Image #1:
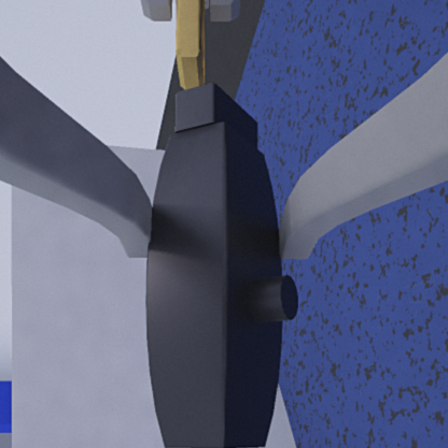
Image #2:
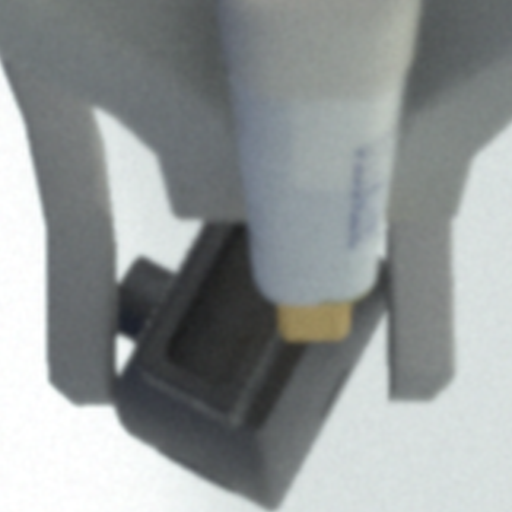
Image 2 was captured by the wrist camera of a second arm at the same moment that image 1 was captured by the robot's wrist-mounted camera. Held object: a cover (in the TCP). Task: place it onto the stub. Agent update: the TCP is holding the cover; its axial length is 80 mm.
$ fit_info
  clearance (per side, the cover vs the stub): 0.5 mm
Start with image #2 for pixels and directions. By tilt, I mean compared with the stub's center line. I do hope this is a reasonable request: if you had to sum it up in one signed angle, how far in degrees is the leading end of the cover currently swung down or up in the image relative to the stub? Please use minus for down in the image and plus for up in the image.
-2.0°

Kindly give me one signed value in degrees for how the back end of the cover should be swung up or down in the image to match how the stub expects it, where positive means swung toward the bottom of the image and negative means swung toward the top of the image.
+2.0°

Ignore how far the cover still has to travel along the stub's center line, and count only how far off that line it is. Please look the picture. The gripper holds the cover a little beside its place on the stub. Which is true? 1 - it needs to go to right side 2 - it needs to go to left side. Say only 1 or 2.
1

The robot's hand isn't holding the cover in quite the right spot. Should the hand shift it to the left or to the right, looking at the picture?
It should shift it to the right.

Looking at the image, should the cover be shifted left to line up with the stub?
No

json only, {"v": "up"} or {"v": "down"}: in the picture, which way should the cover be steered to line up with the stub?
{"v": "up"}

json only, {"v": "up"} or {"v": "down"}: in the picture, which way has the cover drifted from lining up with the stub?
{"v": "down"}

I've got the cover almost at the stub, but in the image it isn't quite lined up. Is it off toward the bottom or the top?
bottom
